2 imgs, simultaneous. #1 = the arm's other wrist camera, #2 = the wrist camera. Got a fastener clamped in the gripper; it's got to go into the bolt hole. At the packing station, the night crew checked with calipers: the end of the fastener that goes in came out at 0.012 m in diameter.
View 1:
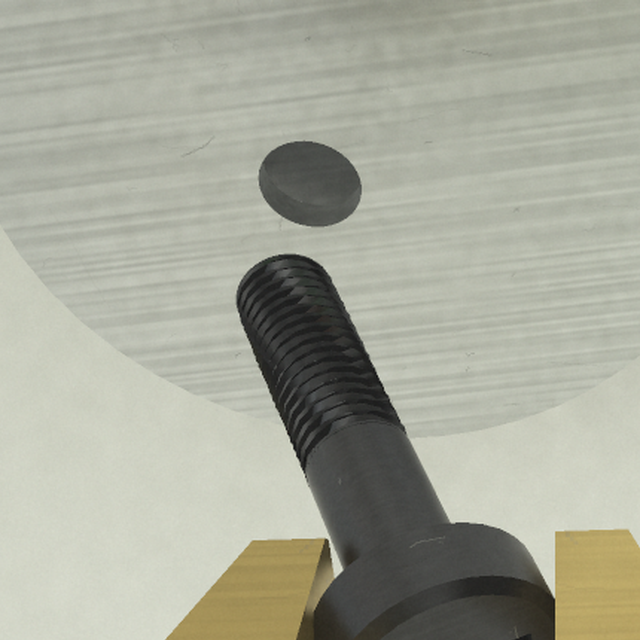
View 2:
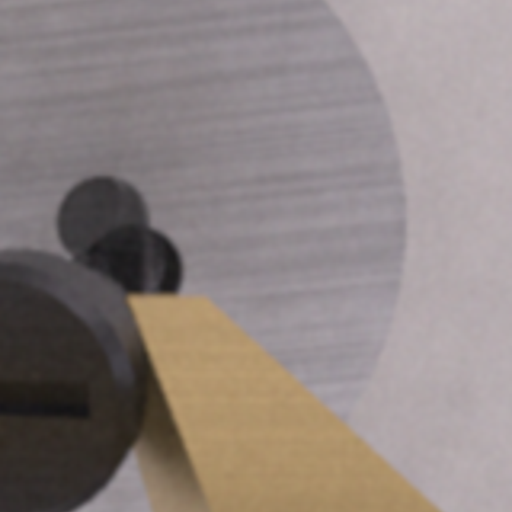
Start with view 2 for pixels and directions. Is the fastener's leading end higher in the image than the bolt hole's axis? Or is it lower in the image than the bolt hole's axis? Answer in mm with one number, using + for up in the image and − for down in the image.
-3.0

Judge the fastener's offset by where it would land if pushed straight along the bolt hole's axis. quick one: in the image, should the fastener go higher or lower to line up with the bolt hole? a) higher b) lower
a

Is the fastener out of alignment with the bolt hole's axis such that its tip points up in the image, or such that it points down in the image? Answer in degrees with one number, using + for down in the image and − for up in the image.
-2

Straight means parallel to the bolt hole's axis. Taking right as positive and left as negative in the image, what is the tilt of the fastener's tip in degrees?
22°

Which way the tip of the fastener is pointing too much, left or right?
It points too much to the right.

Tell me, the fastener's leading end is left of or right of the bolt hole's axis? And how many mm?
right, 0.1 mm

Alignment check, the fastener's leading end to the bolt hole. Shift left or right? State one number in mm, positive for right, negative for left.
-0.1
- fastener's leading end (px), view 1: [283, 293]
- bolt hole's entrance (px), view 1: [310, 185]
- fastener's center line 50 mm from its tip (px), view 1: [415, 586]
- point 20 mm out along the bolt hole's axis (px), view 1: [293, 283]
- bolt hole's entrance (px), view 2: [103, 222]
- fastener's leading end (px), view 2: [138, 269]
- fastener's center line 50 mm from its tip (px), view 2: [33, 365]
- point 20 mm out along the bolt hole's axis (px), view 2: [129, 240]
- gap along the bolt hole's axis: 25.6 mm
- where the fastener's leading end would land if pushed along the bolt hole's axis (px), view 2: [103, 243]
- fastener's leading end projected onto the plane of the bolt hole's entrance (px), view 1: [305, 166]
